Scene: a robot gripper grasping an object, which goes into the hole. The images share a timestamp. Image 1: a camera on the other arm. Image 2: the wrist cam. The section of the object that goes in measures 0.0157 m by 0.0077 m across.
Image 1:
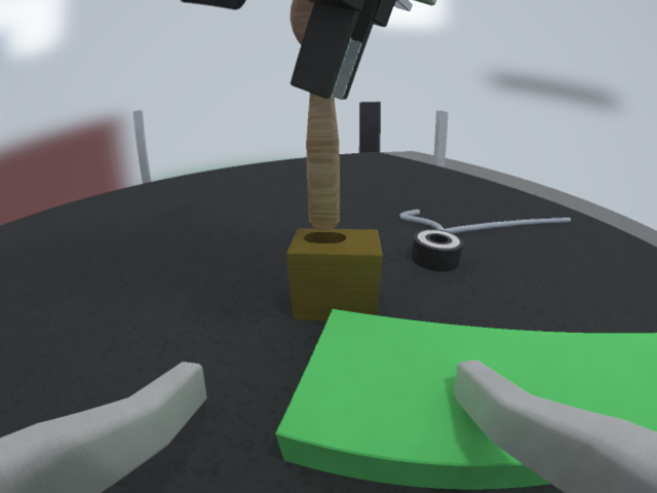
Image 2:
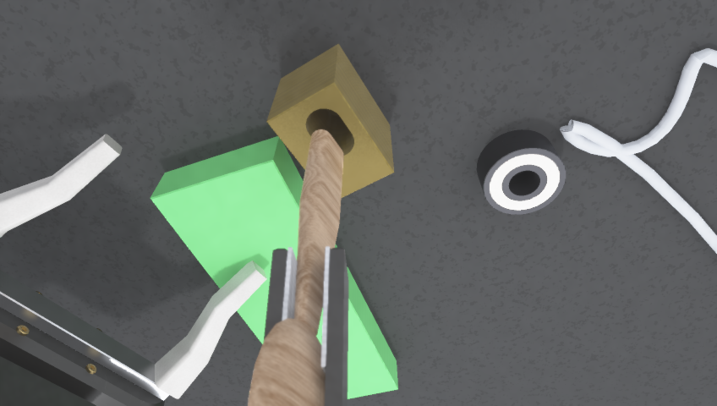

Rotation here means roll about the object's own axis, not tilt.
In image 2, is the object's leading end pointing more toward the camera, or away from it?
Away
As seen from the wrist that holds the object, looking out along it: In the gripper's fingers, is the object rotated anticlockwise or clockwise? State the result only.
Anticlockwise
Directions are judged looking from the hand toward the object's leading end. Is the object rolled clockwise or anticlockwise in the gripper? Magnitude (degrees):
Anticlockwise, 29°
